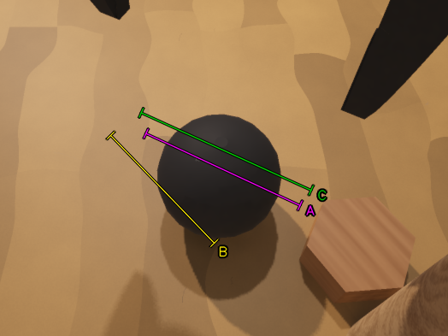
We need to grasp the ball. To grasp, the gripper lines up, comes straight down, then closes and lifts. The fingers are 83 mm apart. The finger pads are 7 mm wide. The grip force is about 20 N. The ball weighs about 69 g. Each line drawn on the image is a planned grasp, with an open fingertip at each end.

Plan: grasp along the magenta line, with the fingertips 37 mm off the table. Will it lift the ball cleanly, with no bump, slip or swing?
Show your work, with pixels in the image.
Open fingertips: (146, 133) and (299, 205)
Way in: clear.
The fingers overlap it by 23 mm from their tips.
Width at the pads: 57 mm
Once gripped, the pads press on it about 10° from head-on.
Weight: about 69 g
Center of mass: (218, 176), 1 mm horizontally from the middle of where it's gripped
The pads can hold that.
Answer: Yes
